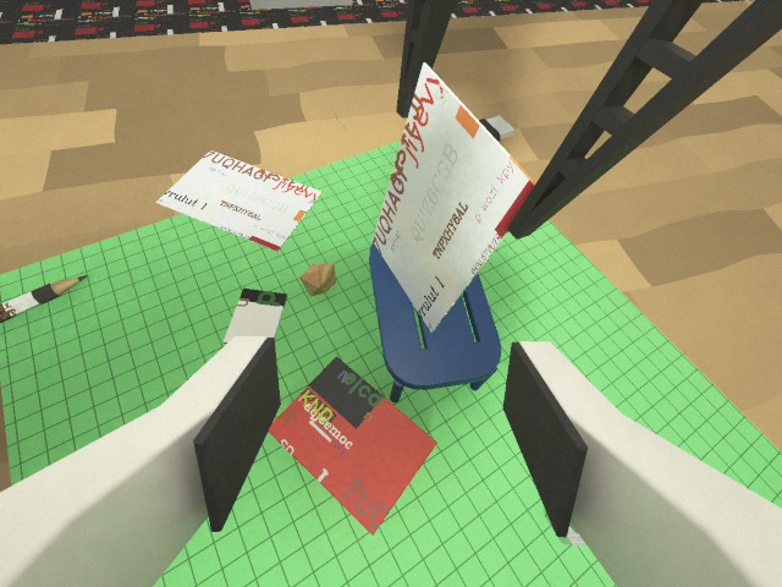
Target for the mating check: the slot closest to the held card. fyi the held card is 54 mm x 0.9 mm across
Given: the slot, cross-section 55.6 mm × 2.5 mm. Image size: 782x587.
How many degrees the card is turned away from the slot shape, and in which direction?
21.3° counterclockwise
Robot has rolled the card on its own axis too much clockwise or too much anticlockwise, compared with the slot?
anticlockwise
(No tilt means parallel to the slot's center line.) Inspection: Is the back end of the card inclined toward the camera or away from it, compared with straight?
The back end is inclined 3.0° away from the camera.
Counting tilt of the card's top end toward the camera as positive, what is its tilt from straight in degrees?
-3.0°
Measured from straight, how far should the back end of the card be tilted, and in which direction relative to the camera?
3.0°, toward the camera
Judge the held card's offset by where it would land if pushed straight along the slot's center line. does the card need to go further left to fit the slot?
no
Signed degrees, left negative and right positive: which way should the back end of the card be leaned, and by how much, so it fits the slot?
-8.2°
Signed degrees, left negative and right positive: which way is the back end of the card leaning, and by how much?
+8.2°
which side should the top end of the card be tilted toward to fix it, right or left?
left
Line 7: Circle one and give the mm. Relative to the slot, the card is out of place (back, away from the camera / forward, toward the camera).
Back, away from the camera, 1.4 mm
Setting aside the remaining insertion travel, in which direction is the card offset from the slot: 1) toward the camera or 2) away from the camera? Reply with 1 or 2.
2
